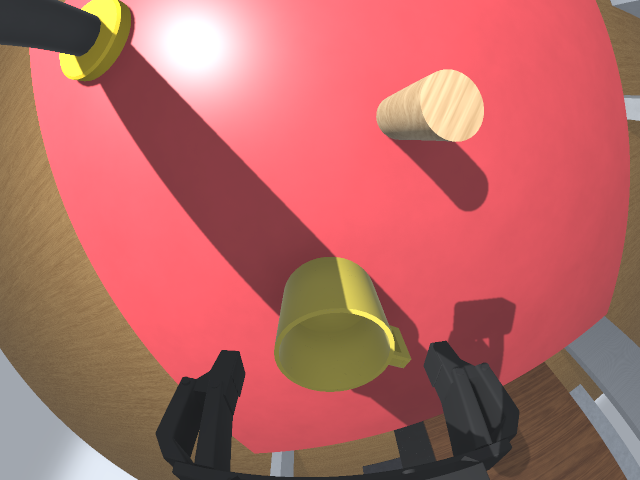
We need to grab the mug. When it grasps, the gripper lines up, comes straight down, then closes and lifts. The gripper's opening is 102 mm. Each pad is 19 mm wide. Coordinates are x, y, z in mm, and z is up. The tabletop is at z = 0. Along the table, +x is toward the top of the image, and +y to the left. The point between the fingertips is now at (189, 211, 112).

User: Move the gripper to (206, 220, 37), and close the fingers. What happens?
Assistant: It slips out as the fingers close.

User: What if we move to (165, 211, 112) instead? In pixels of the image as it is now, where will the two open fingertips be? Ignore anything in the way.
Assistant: (249, 389) and (417, 381)

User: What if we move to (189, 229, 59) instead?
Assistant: (233, 307) and (377, 305)

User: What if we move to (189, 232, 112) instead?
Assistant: (206, 359) and (390, 359)

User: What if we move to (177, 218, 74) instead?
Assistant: (246, 334) and (395, 330)

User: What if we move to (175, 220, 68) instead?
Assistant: (245, 330) and (390, 327)

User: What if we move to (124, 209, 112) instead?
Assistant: (262, 422) and (406, 415)

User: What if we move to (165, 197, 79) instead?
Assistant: (277, 352) and (421, 344)

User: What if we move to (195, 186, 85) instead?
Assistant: (290, 325) and (449, 315)
